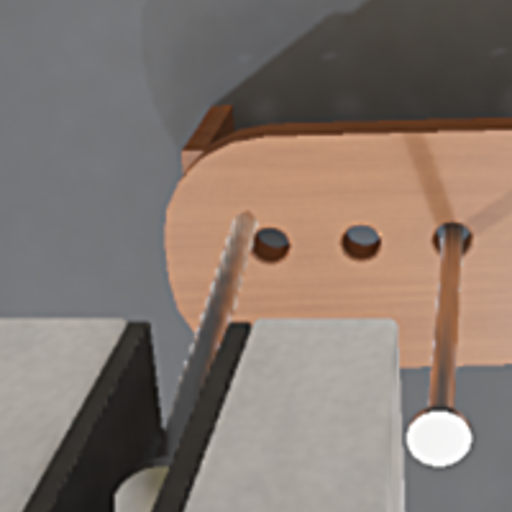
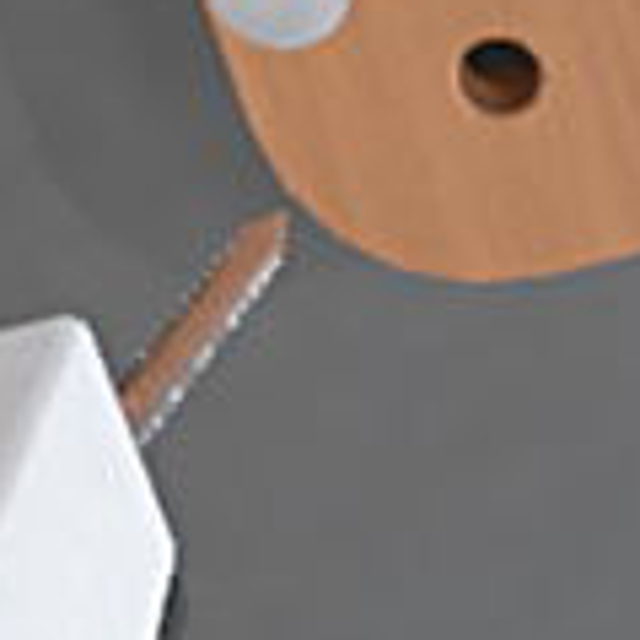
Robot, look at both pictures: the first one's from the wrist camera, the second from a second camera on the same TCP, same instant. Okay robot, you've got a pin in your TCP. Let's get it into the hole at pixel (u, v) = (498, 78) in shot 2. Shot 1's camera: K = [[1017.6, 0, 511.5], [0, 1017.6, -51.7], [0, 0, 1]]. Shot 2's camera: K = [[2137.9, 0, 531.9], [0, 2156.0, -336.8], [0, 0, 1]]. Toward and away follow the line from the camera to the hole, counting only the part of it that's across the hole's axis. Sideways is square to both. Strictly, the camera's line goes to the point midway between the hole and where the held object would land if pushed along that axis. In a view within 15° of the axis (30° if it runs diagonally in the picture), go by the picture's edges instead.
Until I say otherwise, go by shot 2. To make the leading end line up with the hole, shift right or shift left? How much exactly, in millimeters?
Right, 10.2 mm
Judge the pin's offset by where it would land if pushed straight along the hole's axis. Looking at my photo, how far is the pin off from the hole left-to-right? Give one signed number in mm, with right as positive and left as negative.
-10.2 mm
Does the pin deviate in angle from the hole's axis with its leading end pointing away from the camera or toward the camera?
Away
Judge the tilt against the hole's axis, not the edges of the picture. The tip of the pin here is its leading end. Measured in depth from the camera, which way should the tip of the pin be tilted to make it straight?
Toward the camera
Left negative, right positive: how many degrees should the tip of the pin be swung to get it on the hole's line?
-12°
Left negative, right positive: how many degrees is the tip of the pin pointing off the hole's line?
12°
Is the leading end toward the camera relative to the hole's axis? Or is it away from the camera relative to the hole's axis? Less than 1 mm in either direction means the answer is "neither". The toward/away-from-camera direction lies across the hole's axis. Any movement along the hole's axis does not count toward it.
Away
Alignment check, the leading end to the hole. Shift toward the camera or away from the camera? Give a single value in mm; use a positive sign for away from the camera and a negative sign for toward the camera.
-4.5
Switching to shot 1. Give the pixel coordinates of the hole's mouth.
(269, 245)
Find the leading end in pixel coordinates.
(248, 211)
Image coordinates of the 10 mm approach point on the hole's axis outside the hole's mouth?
(252, 291)
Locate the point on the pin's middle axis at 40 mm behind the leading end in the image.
(192, 399)
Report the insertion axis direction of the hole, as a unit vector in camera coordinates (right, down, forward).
[-0.02, -0.26, 0.97]
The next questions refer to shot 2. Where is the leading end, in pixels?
(283, 214)
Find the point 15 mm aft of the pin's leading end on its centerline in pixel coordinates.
(174, 355)
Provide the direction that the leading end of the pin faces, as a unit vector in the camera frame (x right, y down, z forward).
[0.23, -0.20, 0.95]
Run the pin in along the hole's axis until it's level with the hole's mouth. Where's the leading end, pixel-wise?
(312, 111)
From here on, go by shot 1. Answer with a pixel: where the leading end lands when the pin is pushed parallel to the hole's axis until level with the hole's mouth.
(269, 165)
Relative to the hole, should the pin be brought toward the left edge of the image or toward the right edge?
It should be brought toward the right edge.
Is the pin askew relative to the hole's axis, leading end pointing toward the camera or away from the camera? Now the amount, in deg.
Away, 12 deg
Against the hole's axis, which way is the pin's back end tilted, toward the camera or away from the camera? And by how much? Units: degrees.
Toward, 12 deg
